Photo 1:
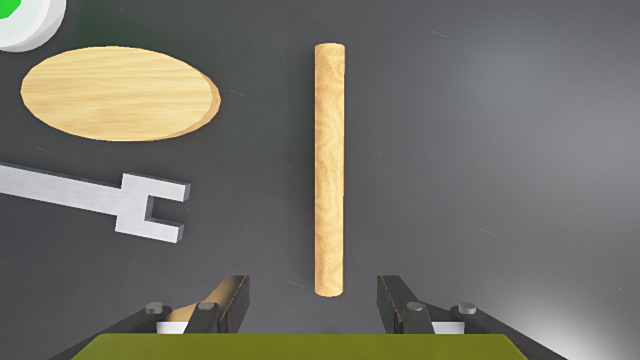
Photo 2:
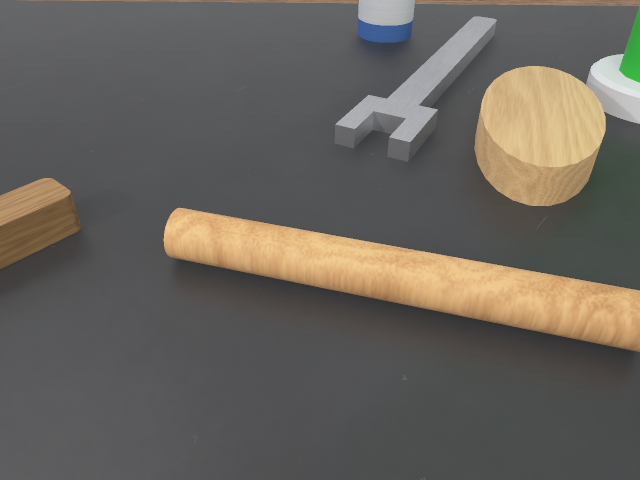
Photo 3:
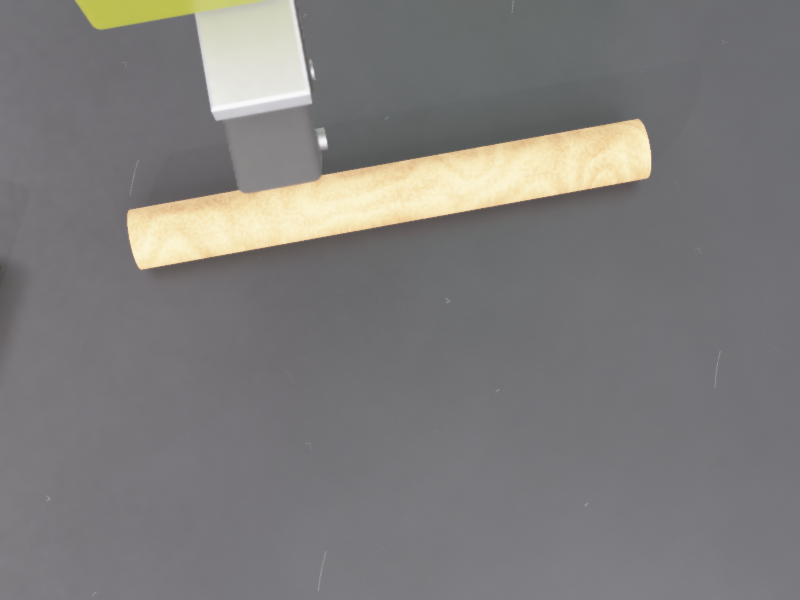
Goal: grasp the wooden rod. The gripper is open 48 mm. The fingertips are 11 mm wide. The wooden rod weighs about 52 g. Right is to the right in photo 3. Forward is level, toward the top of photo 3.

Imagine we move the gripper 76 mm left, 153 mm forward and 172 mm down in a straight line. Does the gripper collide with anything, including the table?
No.
